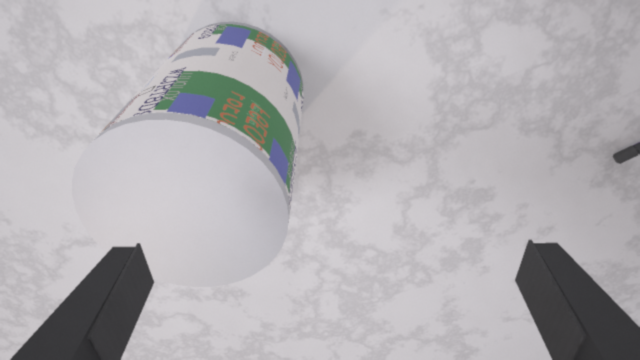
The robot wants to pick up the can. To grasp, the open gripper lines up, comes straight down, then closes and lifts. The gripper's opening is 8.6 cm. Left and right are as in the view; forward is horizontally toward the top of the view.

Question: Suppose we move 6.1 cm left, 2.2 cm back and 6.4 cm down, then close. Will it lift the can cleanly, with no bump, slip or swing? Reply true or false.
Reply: false
